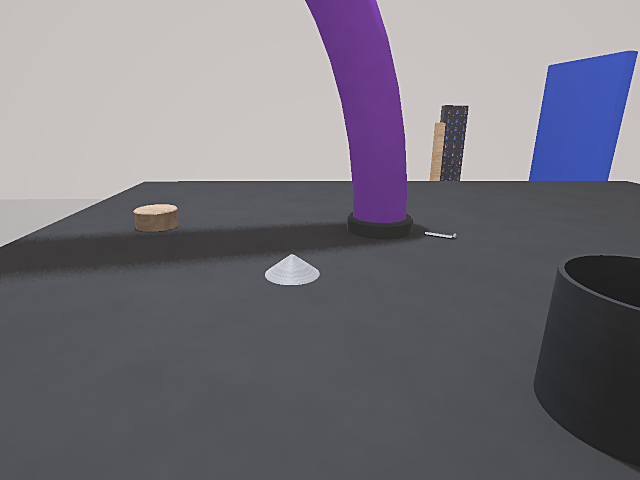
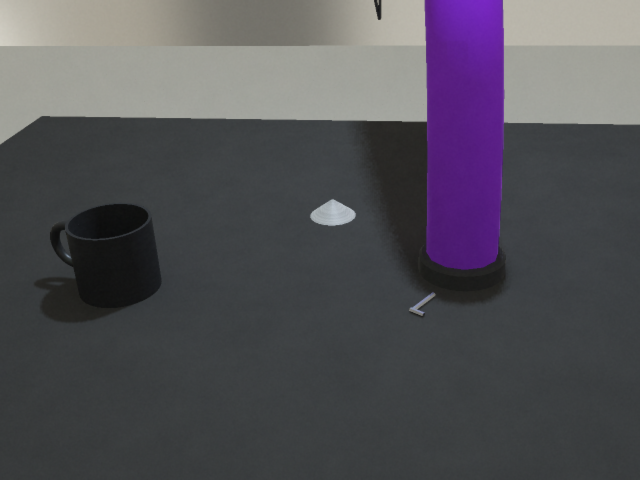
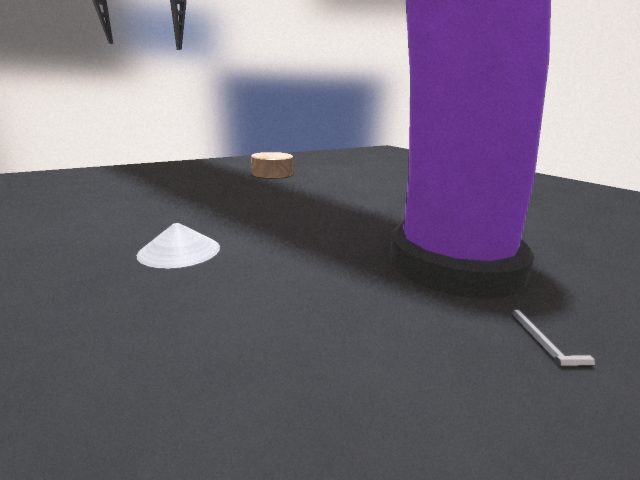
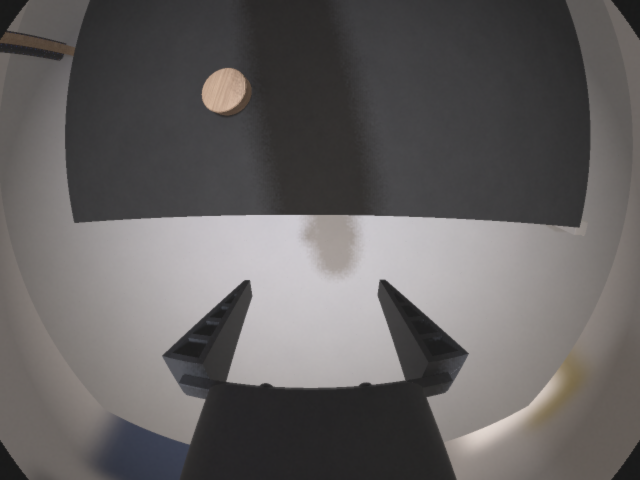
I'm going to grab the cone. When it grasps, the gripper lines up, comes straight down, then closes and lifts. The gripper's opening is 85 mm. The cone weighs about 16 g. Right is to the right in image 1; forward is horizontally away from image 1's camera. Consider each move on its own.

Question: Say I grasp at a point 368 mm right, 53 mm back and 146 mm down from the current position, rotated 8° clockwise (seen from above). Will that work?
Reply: No.

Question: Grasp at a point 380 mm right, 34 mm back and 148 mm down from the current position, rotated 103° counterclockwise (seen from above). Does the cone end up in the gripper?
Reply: No.

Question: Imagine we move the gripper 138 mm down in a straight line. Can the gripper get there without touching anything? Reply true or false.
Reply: true
